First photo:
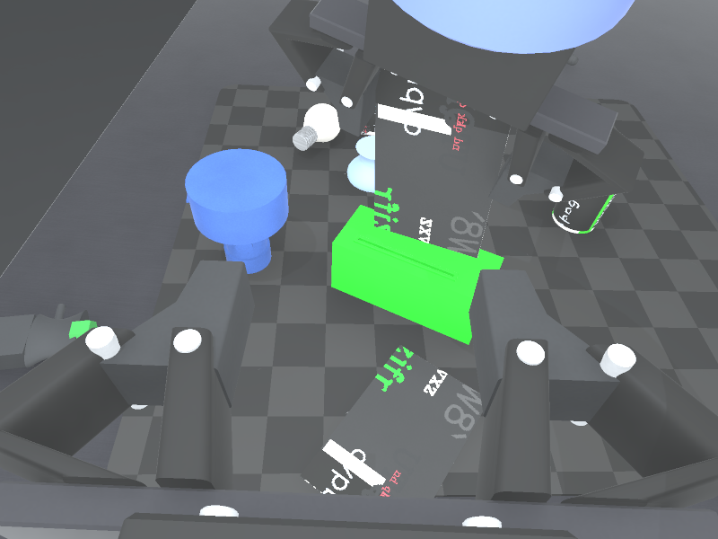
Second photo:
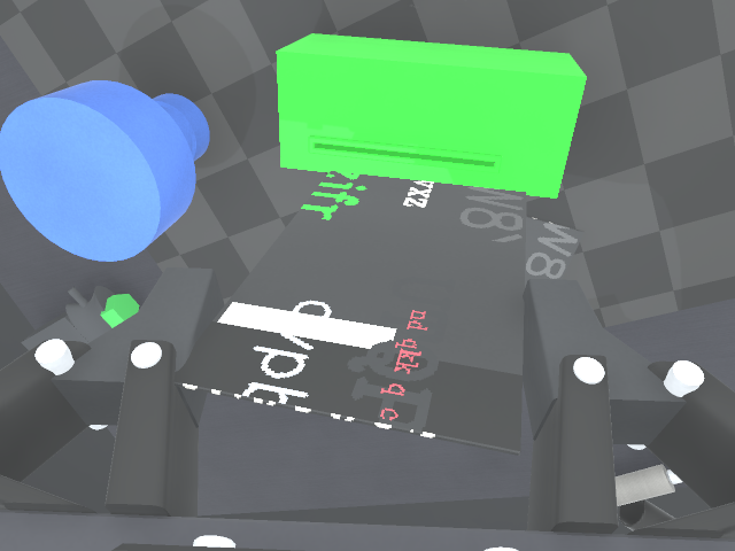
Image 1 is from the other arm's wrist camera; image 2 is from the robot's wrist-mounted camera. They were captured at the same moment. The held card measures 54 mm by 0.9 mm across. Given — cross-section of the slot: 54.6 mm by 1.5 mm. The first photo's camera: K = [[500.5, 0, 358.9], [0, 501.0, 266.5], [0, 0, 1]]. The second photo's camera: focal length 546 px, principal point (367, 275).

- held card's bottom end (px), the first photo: (424, 241)
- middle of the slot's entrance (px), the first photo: (405, 256)
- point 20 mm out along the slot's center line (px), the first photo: (410, 229)
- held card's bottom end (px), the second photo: (425, 182)
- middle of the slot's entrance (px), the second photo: (402, 155)
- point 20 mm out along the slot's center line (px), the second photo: (392, 179)
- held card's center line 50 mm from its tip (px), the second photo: (385, 282)
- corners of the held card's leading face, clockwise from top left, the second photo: (335, 170), (521, 191), (520, 194), (335, 173)
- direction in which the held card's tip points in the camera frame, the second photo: [0.25, -0.54, 0.81]
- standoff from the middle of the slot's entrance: 17 mm
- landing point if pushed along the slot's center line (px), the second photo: (430, 162)
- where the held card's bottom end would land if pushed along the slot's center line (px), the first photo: (419, 263)
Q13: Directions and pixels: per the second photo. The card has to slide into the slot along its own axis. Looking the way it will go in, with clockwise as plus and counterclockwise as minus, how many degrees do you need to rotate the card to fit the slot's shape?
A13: +2°
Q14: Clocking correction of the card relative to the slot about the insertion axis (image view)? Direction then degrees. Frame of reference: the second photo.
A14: CW 2 deg
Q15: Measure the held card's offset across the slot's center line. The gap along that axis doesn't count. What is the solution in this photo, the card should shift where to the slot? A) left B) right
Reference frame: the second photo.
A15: A
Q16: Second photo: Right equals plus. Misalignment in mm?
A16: 9 mm
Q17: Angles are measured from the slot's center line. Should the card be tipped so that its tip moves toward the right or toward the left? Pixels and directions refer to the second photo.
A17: Its tip should move toward the left.
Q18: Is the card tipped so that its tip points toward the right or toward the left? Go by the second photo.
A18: Its tip points toward the right.
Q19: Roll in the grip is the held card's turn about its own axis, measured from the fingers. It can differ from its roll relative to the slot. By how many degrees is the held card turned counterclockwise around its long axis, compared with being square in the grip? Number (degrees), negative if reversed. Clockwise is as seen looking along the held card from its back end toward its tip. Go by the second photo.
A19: 0
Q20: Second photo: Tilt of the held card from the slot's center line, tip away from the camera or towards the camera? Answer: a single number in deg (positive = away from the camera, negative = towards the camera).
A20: -3
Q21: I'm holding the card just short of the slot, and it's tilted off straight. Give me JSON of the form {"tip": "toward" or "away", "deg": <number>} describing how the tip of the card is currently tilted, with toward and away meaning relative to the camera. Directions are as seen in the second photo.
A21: {"tip": "toward", "deg": 3}
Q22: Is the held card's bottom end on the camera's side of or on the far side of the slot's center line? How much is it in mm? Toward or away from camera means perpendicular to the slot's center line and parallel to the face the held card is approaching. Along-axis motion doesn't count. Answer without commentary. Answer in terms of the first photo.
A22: camera's side, 3 mm
